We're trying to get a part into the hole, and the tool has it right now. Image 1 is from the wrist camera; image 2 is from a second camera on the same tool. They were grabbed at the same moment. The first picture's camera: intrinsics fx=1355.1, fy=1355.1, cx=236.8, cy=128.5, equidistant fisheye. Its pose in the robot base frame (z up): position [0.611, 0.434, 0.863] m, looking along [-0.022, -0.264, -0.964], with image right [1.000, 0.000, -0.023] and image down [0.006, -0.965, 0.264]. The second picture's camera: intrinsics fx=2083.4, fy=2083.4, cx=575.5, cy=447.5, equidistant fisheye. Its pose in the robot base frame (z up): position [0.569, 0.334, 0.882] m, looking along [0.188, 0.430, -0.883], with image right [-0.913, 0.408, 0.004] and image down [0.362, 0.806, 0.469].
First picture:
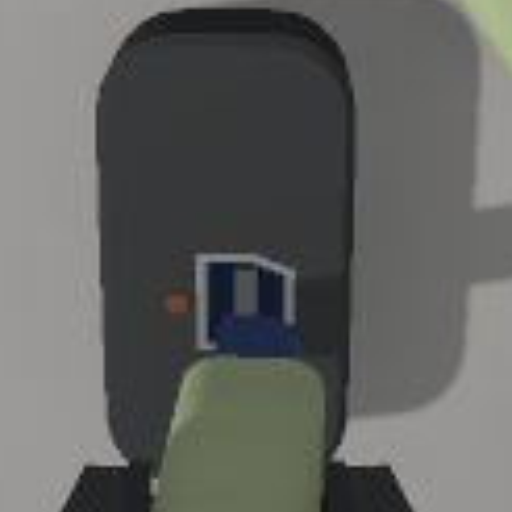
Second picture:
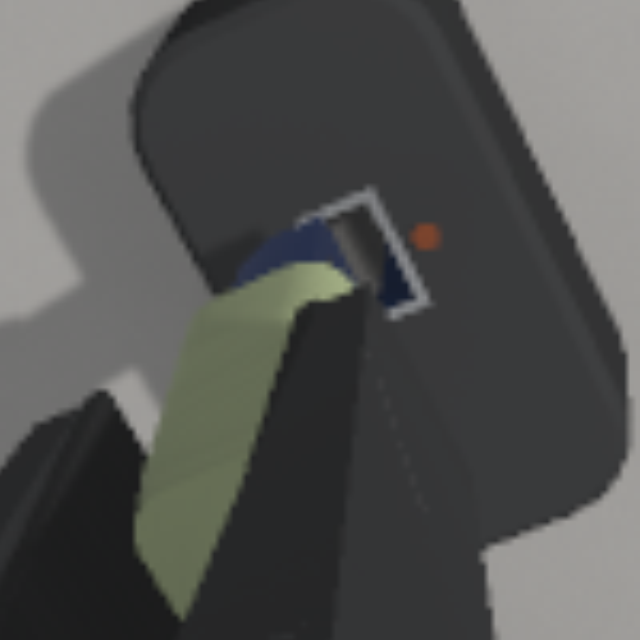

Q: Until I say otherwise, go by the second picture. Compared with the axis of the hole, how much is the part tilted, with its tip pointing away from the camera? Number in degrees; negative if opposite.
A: 2
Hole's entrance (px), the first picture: [245, 303]
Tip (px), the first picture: [260, 352]
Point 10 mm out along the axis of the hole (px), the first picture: [243, 345]
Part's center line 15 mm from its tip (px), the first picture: [250, 427]
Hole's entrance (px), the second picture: [345, 270]
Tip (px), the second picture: [301, 281]
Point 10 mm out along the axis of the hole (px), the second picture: [331, 326]
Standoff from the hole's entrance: 6 mm
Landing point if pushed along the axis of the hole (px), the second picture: [311, 248]
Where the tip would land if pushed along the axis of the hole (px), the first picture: [260, 327]
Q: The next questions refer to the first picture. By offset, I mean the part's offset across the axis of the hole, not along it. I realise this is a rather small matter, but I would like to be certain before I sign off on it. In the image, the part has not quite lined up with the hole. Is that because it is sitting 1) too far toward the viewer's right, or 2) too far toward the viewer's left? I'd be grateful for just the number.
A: 1
